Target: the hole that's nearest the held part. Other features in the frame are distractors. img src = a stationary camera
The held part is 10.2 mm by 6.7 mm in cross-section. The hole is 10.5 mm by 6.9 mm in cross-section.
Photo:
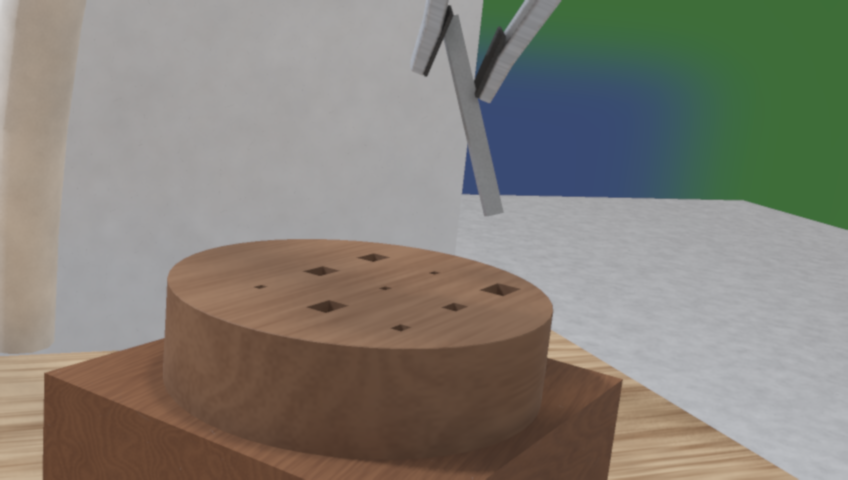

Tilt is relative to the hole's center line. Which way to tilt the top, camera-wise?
Toward the camera.
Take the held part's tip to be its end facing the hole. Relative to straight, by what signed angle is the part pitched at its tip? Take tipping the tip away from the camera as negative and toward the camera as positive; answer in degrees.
+9.1°
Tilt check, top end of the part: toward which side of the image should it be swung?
Right
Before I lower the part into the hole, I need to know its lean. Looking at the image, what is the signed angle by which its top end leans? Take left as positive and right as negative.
19.5°
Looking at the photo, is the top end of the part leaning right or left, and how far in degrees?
Left, 19.5°
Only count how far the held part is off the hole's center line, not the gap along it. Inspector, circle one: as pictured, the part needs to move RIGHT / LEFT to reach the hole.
Left
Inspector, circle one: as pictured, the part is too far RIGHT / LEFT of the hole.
Right
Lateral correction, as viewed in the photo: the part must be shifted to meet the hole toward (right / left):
Left
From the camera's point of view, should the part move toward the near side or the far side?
Toward the near side.
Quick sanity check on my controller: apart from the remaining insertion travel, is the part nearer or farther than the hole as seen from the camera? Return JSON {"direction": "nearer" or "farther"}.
{"direction": "farther"}
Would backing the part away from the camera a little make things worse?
Yes
